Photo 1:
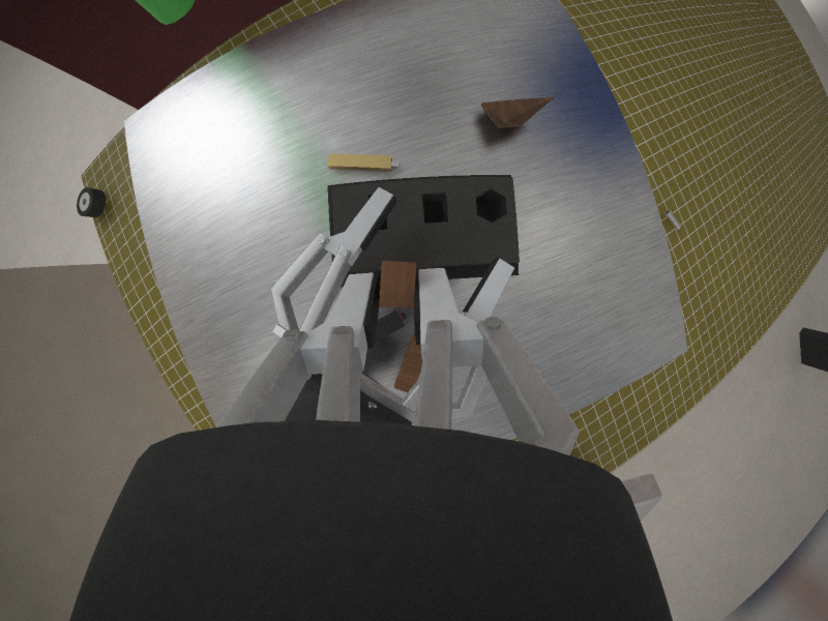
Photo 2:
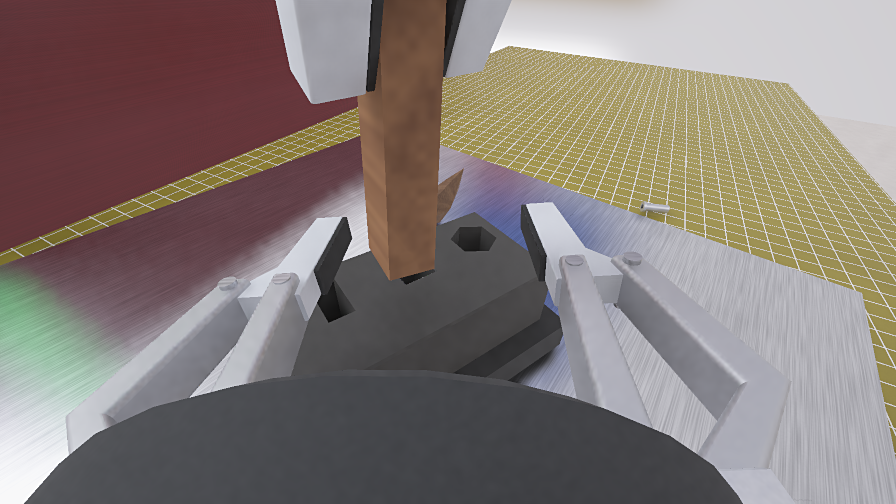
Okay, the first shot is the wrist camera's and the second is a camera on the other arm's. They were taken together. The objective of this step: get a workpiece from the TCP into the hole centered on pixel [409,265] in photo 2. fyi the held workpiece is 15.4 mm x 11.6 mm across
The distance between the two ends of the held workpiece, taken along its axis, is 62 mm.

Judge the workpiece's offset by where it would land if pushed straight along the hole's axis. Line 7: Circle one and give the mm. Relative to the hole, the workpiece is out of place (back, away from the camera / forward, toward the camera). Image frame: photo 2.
Forward, toward the camera, 54 mm
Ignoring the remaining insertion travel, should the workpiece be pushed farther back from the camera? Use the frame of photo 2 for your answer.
Yes.
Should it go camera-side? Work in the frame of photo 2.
No.
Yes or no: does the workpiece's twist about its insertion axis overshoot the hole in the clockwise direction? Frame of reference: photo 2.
Yes
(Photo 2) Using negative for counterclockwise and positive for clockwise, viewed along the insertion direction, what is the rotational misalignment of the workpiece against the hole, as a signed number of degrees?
+8°
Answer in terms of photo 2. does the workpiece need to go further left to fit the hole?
no
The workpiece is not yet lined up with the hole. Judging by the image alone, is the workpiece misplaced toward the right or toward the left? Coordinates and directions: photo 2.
Toward the left
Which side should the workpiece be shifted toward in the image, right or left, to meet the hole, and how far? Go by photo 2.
Right, 3 mm
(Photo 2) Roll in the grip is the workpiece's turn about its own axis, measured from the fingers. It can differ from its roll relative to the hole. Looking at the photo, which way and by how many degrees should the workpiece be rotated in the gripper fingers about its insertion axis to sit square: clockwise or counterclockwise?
counterclockwise, 7°
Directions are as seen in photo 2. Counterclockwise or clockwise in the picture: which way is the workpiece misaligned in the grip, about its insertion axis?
clockwise
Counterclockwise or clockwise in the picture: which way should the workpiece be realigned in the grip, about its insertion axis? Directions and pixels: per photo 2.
counterclockwise
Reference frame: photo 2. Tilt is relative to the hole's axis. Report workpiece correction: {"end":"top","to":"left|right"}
{"end":"top","to":"left"}
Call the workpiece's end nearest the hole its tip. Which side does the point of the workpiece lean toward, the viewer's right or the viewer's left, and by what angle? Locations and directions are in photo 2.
The viewer's left, 2°
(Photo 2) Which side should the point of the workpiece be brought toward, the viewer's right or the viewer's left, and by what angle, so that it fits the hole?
The viewer's right, 2°
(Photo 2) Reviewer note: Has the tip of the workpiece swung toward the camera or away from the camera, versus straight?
The tip has swung 5° toward the camera.
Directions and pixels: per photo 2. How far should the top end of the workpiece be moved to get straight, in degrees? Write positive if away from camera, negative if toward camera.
-5°
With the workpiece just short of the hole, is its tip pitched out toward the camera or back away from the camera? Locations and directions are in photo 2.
Out toward the camera
